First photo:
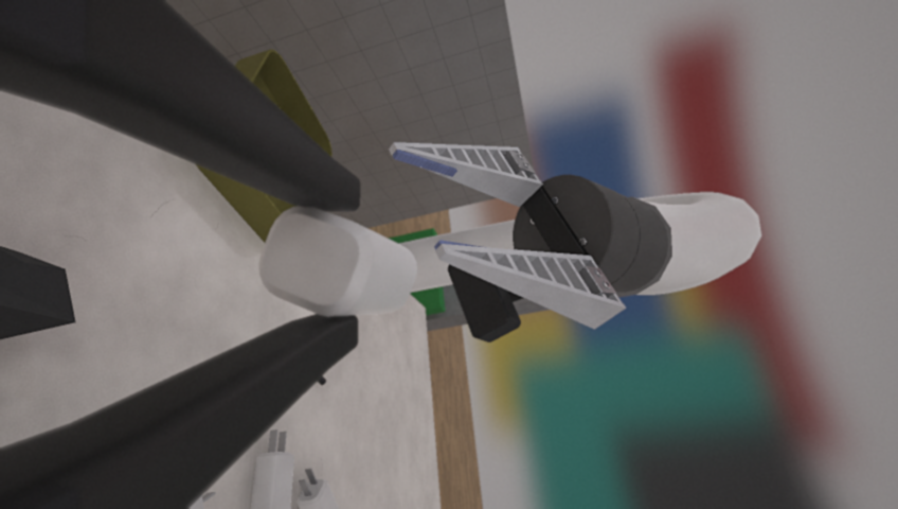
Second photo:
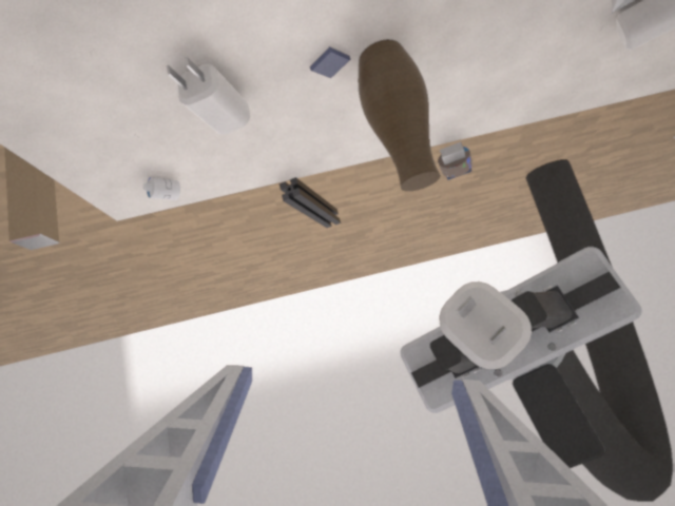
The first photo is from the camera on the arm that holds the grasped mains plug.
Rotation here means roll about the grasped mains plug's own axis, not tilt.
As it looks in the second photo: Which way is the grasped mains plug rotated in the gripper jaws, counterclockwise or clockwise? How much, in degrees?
19 degrees counterclockwise

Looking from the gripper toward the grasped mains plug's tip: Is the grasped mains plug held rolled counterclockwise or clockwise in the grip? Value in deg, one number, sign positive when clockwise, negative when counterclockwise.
19

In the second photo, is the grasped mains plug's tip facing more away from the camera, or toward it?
toward

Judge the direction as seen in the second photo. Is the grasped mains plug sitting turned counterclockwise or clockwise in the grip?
counterclockwise

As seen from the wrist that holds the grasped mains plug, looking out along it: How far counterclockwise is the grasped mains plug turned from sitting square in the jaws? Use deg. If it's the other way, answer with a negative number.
-19
